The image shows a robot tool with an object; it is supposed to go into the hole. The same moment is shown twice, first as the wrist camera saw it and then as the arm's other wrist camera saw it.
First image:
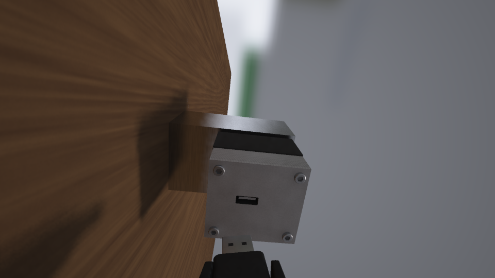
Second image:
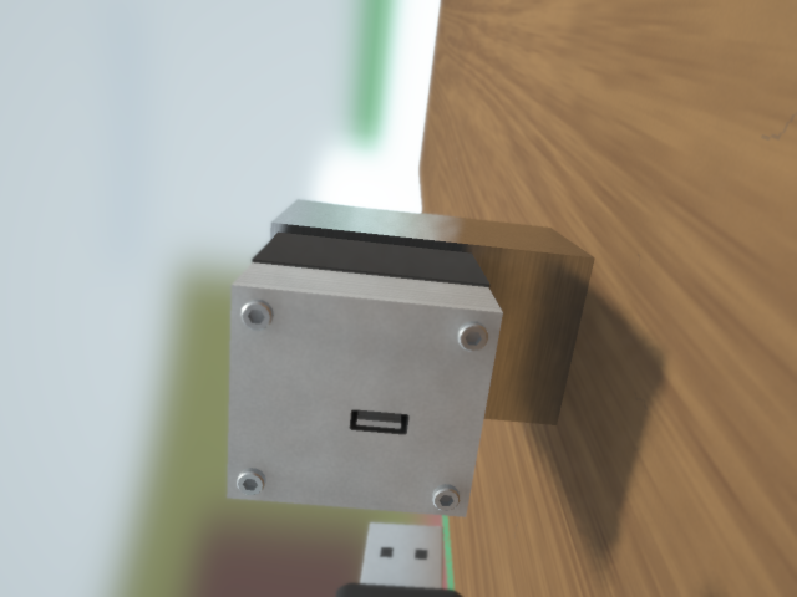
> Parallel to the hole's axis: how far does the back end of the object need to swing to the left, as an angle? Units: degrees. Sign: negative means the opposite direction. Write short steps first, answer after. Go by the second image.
Tip at (406, 533)
10 mm back along its center line: (401, 588)
If it were straight, that would be at (408, 581)
The difference has a component of 6.3 px to the left
At about 6.8 px/mm, that's 6.3 / 6.8 = 0.9 mm
Its back end leans asin(0.9 / 10) = 5° that way, so its tip points to the right
Answer: -5
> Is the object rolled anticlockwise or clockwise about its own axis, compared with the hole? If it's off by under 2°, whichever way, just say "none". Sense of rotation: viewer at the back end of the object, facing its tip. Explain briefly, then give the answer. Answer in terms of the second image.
Across its tip, its midline runs from (370, 531) to (443, 535)
Matched to the hole, that would run from (370, 528) to (442, 538)
So it's rolled about 6° anticlockwise
Answer: anticlockwise
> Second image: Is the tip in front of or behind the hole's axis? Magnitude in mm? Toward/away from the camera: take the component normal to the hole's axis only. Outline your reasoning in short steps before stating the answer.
The second image: tip at (406, 533), hole at (379, 422)
The first image: tip at (236, 240), hole at (246, 200)
Let g be the gap along the axis, d the offset away from the second image's camera, and s the offset to the right in the second image
s ≈ 5.1 mm
In the second image it looks 17.6 mm out along the axis: 0.51 g + 0.86 d - 0.03 s = 17.6
In the first image it looks 15.9 mm out along the axis: 0.56 g - 0.83 d - 0.03 s = 15.9
Solving: g = 31.5 mm, d = 1.9 mm
Answer: 1.9 mm behind
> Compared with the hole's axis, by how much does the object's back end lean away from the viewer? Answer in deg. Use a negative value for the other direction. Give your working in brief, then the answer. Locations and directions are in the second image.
If it were straight, the object would be seen about 41° from end-on
It's seen about 49° from end-on
Its back end leans 49 - 41 = 8° away from the viewer, so its tip points toward the viewer
Answer: 8
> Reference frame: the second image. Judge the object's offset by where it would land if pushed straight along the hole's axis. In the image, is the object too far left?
No
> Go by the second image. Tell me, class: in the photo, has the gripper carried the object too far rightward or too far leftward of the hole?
It has carried it too far rightward.
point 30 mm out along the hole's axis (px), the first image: (248, 240)
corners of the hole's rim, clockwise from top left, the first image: (236, 195), (258, 197), (257, 205), (235, 203)
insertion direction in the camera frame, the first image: [-0.02, -0.31, 0.95]
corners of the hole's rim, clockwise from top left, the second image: (351, 409), (409, 414), (406, 435), (349, 430)
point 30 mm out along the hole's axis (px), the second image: (375, 516)
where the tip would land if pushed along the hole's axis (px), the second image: (402, 429)
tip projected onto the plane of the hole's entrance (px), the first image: (237, 197)
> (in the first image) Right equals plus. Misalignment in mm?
-5.1 mm
